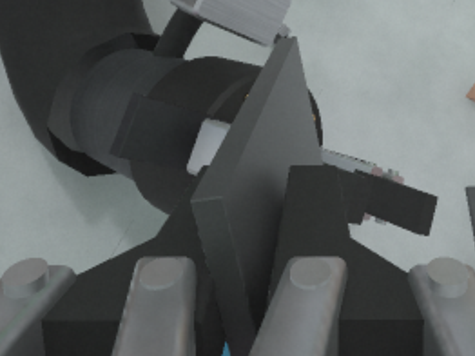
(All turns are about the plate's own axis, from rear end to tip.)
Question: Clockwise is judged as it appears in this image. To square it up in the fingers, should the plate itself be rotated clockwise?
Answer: yes
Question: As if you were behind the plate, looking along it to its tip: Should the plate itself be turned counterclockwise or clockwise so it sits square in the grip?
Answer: clockwise
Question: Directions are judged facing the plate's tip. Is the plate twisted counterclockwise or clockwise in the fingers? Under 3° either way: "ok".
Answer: clockwise
